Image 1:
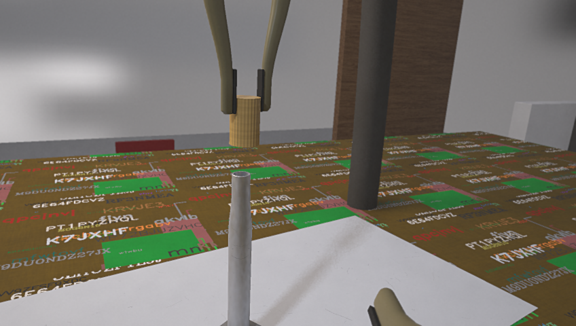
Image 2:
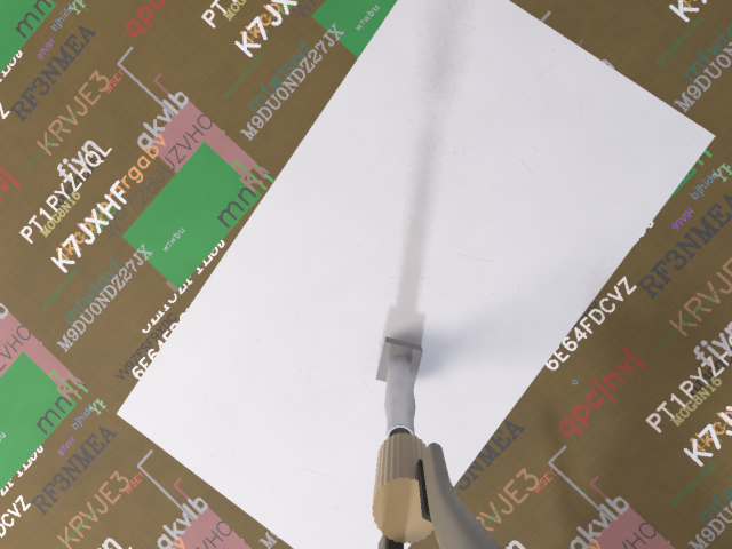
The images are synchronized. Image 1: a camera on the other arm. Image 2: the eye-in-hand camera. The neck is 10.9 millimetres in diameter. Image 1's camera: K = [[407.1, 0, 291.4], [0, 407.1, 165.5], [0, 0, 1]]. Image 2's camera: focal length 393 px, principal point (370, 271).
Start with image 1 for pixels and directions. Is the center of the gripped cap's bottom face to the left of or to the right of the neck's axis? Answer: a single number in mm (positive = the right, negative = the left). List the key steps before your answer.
Leading end at (244, 143), neck at (241, 173)
Gap along the axis ≈ 17.7 mm
Pushed straight on, it lands at (243, 173)
Its miss has a component of 2.6 px to the right
Scale that way ≈ 1.72 px/mm
Offset = 2.6 / 1.72 = 1.5 mm
Answer: 1.5

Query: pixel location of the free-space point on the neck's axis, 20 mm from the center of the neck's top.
(241, 140)

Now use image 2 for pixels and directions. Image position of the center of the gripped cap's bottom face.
(403, 458)

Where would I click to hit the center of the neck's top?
(400, 439)

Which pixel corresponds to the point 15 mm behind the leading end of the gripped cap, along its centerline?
(404, 484)

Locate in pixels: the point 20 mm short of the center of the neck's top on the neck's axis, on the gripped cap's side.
(401, 467)

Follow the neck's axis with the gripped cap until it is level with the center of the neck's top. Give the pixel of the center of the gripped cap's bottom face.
(403, 435)

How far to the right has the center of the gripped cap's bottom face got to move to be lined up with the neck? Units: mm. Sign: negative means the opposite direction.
-1.0
